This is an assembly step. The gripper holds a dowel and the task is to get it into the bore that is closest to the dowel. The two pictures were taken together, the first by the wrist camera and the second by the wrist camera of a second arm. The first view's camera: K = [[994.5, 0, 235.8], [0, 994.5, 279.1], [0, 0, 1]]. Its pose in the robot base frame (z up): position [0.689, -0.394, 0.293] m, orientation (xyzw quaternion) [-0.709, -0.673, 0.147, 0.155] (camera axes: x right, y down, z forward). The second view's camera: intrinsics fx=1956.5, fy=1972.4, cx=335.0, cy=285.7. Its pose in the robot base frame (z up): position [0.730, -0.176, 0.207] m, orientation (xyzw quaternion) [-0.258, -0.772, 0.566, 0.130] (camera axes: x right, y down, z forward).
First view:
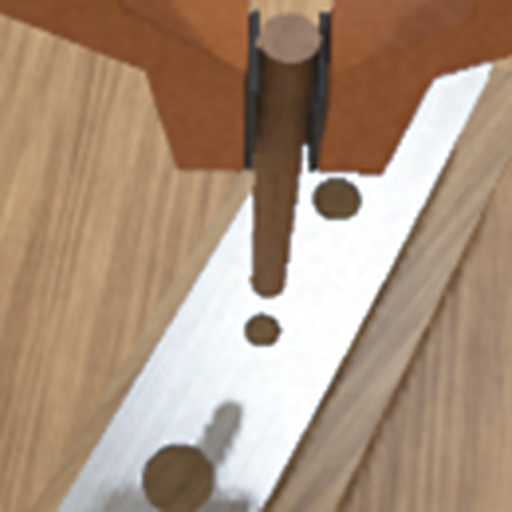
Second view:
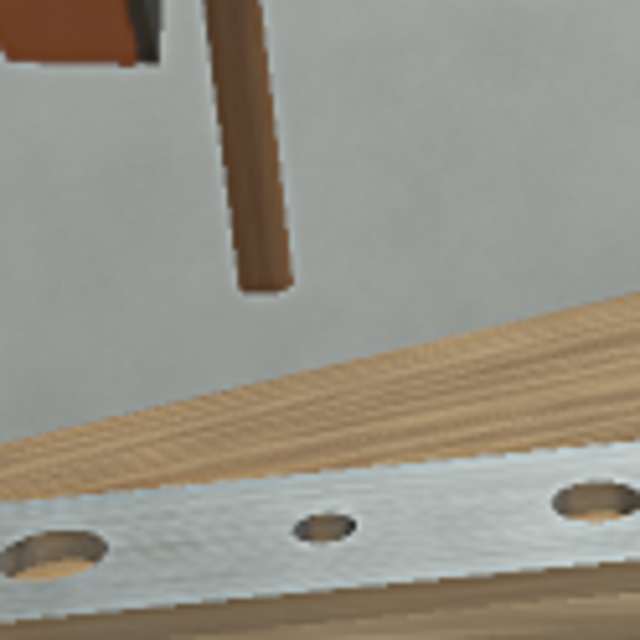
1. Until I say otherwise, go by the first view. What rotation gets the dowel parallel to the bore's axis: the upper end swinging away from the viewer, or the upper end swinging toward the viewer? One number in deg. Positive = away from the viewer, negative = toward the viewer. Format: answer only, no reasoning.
1

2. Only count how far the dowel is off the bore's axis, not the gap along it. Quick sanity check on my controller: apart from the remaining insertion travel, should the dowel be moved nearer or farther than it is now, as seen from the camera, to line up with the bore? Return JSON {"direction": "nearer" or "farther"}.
{"direction": "farther"}

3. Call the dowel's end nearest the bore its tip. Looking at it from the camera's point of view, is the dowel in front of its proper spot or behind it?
front
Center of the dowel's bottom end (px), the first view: (268, 282)
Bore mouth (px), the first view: (262, 330)
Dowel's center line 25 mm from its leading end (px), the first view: (273, 220)
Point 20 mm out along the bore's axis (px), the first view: (265, 293)
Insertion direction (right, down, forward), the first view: [0.00, 0.42, 0.91]
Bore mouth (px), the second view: (324, 528)
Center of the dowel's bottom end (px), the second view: (266, 285)
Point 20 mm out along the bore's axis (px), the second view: (310, 390)
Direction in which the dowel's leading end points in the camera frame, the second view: [0.10, 0.94, 0.34]
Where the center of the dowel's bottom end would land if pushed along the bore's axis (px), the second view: (293, 538)
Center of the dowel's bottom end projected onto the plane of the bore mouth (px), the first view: (263, 351)

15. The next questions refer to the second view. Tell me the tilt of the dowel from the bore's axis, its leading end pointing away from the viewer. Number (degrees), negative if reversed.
1

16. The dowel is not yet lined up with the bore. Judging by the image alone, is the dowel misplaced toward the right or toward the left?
Toward the left

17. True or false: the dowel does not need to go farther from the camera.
False

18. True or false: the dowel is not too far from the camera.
True
